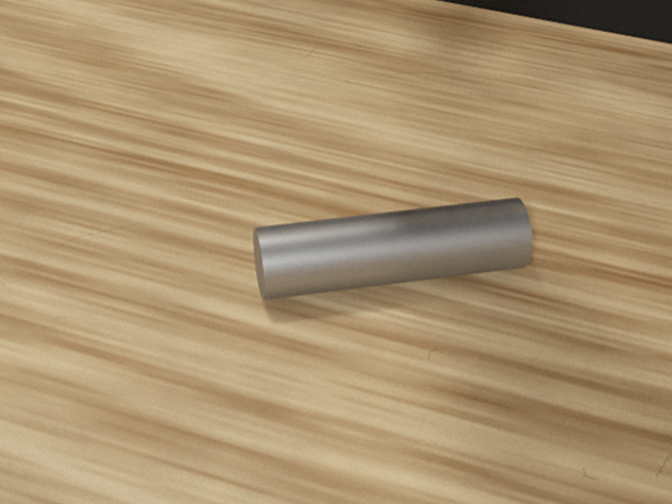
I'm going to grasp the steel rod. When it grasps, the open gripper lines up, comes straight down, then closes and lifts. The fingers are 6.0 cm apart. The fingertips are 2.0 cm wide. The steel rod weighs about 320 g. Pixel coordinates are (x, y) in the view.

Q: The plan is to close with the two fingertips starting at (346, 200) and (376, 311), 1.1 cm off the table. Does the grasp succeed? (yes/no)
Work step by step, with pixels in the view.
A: Way in: clear.
The fingers overlap it by 1.3 cm from their tips.
Width at the pads: 2.4 cm
Once gripped, the pads press on it head-on.
Weight: about 320 g
Center of mass: (391, 247), 1.1 cm horizontally from the middle of where it's gripped
The pads can hold that.
Answer: yes
